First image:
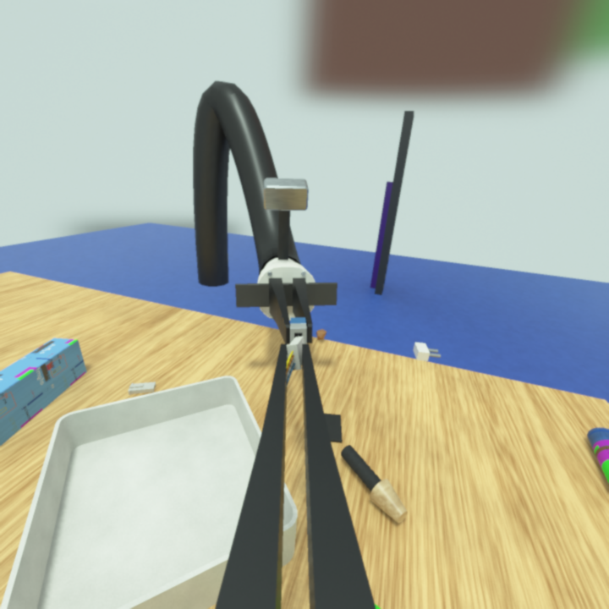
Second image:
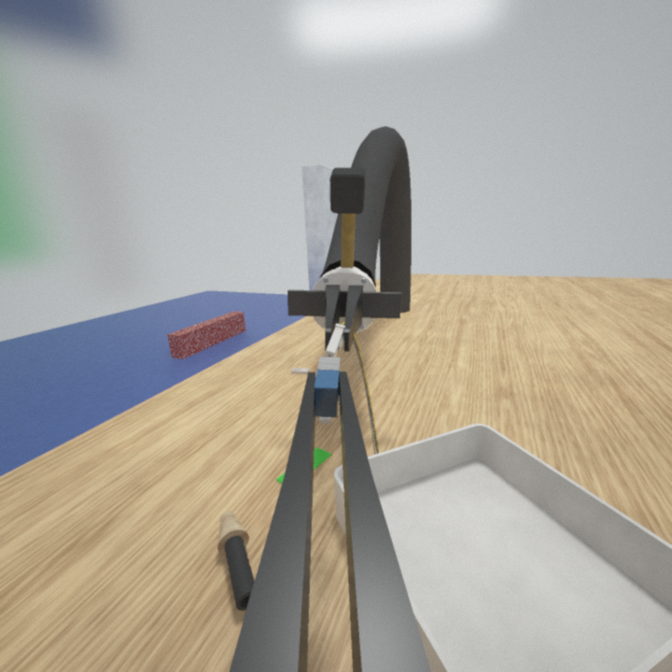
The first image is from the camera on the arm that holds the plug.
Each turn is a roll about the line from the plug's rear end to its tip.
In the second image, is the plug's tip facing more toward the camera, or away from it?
toward
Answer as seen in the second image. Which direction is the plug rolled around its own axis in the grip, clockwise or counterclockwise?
clockwise
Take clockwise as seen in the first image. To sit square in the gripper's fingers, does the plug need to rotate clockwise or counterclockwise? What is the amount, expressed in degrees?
clockwise, 10°
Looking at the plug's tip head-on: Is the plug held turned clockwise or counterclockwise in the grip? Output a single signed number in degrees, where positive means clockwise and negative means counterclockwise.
10
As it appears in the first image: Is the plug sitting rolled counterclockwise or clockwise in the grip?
counterclockwise
